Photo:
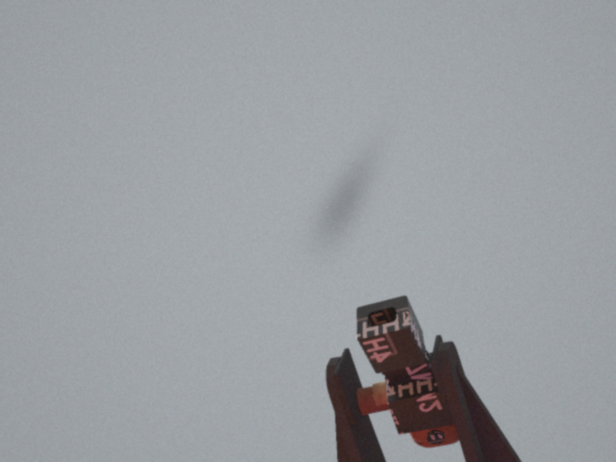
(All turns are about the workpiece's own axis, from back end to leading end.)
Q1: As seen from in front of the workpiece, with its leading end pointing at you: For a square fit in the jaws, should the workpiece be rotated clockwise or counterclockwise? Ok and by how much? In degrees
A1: Clockwise, 7 deg
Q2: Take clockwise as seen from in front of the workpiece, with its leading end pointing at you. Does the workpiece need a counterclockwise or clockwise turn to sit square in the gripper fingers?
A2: Clockwise
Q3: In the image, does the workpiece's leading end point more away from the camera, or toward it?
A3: Toward
